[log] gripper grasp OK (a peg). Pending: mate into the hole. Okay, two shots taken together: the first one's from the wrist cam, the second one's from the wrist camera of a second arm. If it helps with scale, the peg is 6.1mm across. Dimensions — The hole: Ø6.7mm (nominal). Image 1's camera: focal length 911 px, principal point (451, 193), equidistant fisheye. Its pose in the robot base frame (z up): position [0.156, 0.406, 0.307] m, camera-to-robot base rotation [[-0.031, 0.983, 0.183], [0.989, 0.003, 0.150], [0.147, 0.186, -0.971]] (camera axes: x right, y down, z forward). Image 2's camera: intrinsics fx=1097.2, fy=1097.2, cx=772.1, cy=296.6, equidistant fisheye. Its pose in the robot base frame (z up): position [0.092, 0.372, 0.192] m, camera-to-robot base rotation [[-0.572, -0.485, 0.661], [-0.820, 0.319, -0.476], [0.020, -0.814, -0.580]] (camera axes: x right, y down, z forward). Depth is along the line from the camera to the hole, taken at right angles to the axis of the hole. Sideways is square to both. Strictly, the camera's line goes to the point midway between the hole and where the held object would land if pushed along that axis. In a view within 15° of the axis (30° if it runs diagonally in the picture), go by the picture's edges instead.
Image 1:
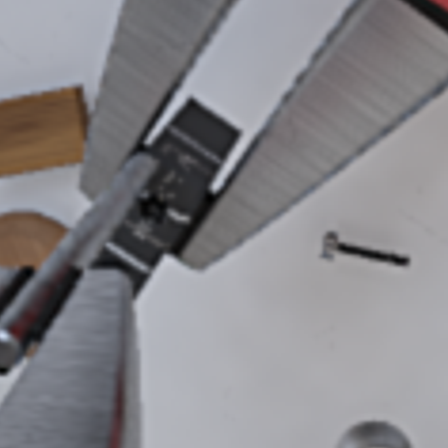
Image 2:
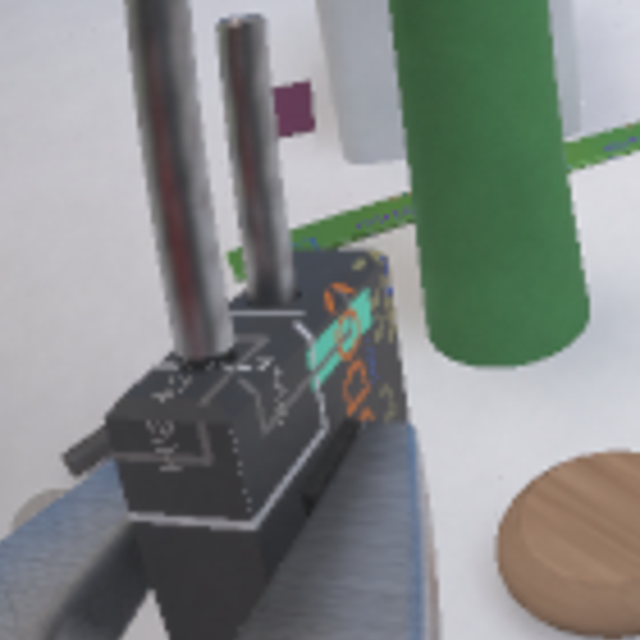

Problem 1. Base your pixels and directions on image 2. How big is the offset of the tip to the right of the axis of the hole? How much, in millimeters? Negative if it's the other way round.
0
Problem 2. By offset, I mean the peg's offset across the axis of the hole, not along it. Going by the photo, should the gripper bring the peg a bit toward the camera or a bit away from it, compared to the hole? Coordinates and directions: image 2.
A bit away from the camera, 12 mm.
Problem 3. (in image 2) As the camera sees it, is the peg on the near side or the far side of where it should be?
the near side
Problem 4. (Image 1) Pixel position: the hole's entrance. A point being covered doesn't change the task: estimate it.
(153, 210)
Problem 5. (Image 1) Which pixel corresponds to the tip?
(143, 167)
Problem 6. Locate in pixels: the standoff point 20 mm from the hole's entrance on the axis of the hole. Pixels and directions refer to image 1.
(122, 254)
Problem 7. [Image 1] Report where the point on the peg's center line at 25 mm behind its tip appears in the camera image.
(100, 221)
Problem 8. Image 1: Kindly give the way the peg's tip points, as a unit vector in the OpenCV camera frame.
[0.00, -0.40, 0.92]
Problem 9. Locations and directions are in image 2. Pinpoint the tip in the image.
(206, 352)
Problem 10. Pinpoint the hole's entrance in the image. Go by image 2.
(206, 359)
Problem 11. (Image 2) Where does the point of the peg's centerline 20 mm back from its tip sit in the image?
(173, 148)
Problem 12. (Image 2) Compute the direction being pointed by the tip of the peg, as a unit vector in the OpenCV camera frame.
[0.00, 0.94, 0.35]
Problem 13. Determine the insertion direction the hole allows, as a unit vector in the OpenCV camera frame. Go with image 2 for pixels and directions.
[0.00, 0.94, 0.35]
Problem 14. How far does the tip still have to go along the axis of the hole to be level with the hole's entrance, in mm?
5 mm
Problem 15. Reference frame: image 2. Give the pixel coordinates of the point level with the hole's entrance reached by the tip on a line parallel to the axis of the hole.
(216, 400)
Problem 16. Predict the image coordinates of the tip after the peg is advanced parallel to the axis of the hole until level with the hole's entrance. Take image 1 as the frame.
(151, 157)
